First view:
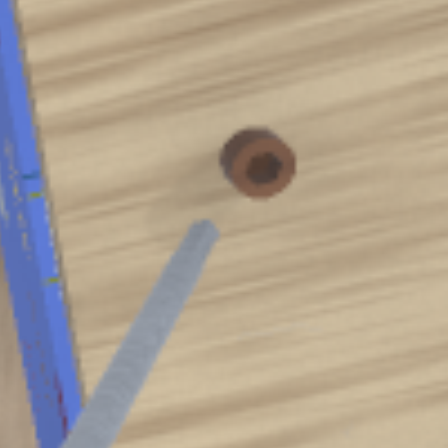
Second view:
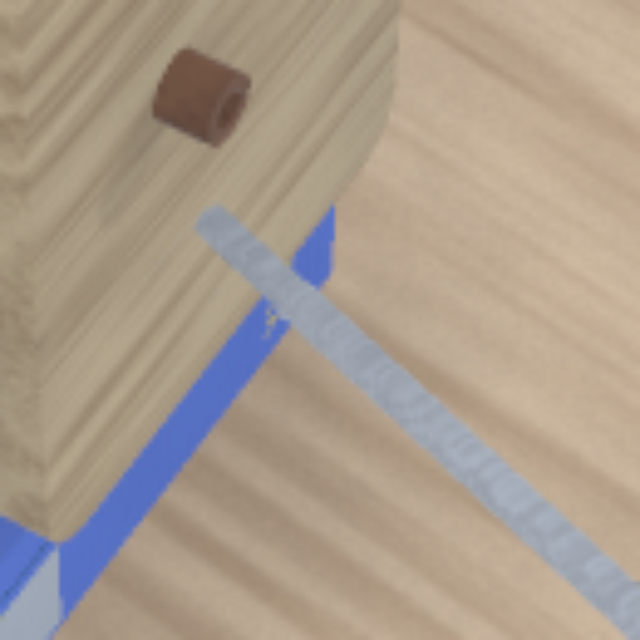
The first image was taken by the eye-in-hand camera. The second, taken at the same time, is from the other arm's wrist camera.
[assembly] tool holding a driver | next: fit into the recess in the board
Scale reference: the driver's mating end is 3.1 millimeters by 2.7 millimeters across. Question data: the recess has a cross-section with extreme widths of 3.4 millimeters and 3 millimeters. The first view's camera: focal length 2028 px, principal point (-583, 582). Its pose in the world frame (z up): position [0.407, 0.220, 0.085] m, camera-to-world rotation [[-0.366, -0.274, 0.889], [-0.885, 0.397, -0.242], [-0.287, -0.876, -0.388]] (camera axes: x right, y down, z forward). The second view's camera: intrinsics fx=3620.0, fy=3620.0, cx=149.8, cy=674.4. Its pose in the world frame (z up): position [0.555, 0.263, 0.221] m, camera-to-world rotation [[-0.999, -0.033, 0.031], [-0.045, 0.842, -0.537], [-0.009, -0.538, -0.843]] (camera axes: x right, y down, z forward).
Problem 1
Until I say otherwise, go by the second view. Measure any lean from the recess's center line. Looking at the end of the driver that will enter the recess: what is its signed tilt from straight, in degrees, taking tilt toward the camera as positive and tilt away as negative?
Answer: -15°

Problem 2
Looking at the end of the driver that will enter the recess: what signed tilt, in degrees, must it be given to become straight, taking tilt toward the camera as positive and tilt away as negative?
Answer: 15°

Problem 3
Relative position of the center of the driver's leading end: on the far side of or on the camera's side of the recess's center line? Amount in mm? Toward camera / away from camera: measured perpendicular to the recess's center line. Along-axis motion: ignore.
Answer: 1 mm to the camera's side

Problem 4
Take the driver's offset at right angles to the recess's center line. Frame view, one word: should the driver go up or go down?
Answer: up

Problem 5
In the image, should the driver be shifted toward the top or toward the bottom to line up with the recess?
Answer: Toward the top

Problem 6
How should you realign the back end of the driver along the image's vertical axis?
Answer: Tilt it up

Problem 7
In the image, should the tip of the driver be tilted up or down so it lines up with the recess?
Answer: down

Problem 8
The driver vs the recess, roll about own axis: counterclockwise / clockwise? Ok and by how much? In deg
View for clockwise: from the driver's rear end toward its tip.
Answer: Unclear from this view: probably between 12° clockwise and 22° counterclockwise. I'd look again from closer, or from another side.
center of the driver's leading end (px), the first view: (203, 233)
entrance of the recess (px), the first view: (263, 168)
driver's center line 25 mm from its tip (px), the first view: (157, 317)
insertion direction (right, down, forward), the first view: [0.12, -0.43, 0.89]
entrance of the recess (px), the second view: (229, 110)
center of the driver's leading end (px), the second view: (208, 219)
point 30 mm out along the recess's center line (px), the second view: (594, 281)
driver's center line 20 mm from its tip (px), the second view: (385, 382)
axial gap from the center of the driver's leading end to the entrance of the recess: 2 mm
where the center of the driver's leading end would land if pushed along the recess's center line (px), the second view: (181, 206)
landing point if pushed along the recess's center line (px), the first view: (197, 226)
